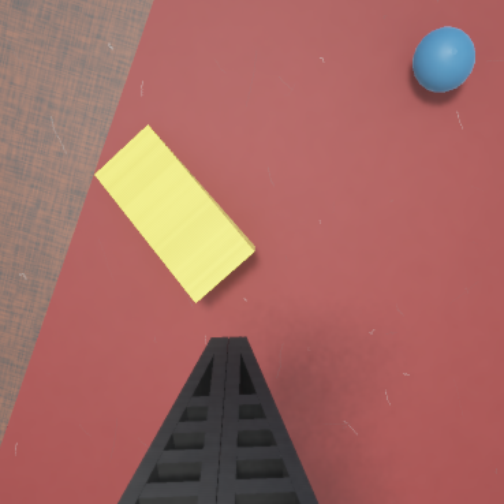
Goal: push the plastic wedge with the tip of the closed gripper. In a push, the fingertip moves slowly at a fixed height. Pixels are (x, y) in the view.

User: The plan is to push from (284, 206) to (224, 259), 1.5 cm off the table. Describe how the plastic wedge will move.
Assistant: It slides, and turns clockwise by about 35° (seen from above).
